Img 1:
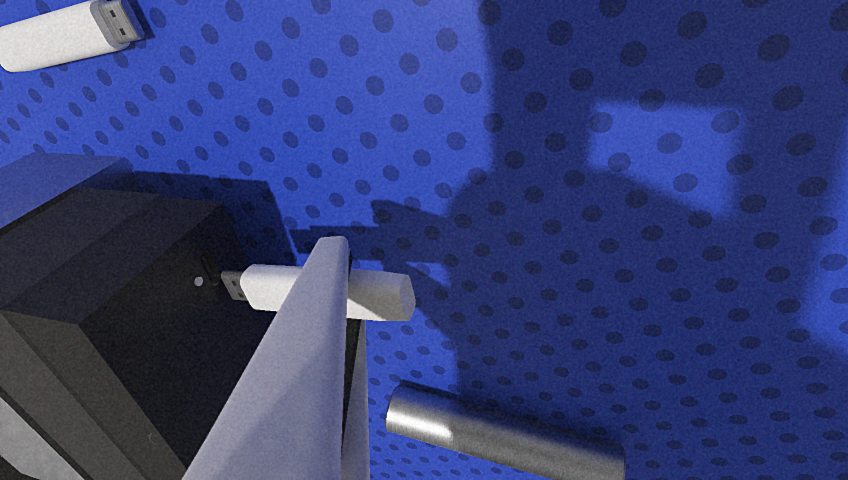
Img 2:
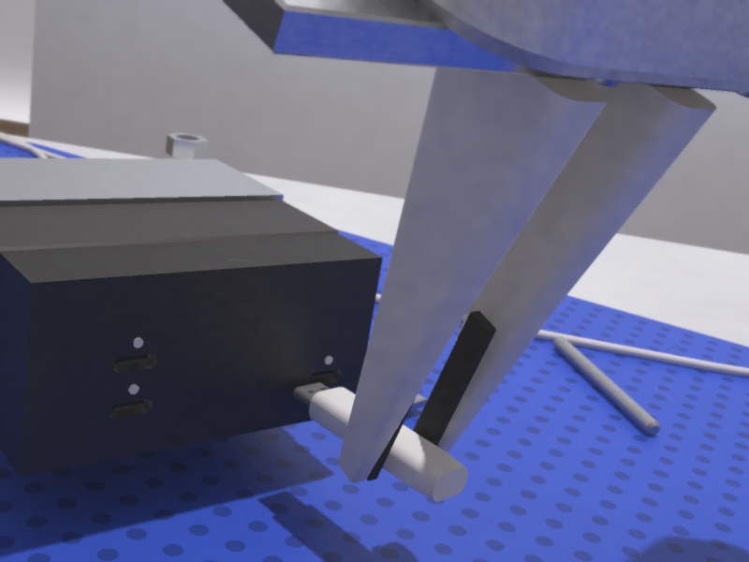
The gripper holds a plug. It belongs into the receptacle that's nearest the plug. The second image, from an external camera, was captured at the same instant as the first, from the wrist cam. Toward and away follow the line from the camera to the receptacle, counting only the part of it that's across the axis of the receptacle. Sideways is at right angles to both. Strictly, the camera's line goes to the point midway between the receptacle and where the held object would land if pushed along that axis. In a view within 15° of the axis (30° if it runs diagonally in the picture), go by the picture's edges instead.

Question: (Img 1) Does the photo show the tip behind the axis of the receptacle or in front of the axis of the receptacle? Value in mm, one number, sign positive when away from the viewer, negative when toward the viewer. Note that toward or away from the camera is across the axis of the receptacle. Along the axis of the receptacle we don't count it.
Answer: 5.2

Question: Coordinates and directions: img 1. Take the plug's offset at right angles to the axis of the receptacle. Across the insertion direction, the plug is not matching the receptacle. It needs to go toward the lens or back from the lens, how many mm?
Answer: Toward the lens, 5.2 mm.

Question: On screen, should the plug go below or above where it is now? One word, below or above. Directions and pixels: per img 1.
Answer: above

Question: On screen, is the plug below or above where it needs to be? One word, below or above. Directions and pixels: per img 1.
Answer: below

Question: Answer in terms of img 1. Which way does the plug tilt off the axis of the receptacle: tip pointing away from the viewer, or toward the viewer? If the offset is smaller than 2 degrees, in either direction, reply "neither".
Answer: Away

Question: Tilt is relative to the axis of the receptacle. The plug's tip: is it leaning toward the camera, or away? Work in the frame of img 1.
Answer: away
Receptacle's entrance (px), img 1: (210, 268)
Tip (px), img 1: (229, 285)
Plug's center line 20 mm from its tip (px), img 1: (302, 290)
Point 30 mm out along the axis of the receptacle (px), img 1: (329, 284)
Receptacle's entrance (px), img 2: (325, 377)
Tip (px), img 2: (307, 389)
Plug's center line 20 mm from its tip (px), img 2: (365, 428)
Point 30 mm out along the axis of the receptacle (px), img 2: (407, 437)
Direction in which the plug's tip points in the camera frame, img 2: [-0.66, -0.33, 0.67]
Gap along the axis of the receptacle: 1.6 mm
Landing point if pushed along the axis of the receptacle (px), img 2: (303, 386)
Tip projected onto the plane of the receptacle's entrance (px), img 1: (223, 284)
